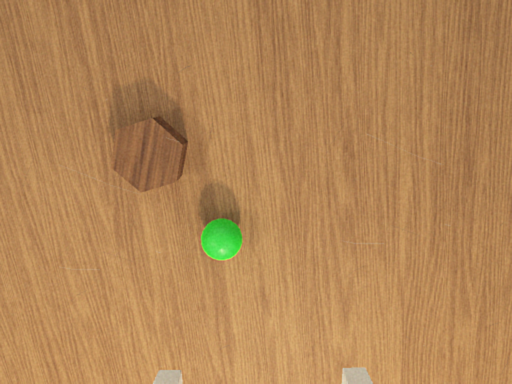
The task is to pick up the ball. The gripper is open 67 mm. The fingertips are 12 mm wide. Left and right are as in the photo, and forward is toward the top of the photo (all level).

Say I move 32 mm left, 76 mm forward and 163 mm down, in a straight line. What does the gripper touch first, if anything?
The hexagonal block

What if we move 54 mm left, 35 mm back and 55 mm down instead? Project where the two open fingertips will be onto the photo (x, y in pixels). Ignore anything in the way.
(112, 357) and (225, 356)

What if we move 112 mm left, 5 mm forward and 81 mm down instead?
(32, 276) and (137, 274)
